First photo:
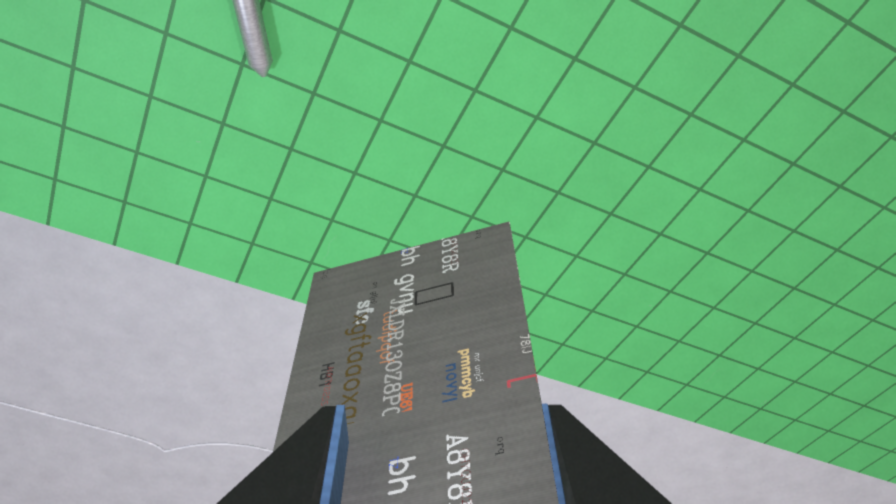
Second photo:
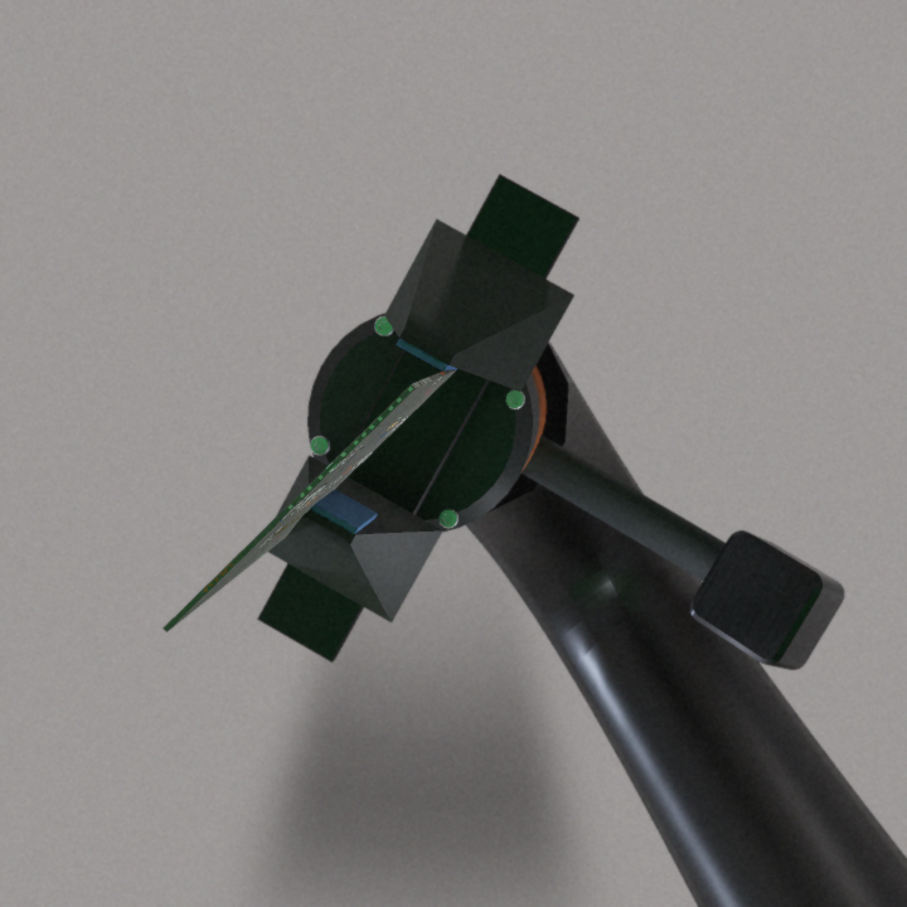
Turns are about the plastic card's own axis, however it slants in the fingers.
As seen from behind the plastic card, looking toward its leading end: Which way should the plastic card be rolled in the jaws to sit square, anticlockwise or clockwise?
Clockwise
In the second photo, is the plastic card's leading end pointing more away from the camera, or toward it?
Toward
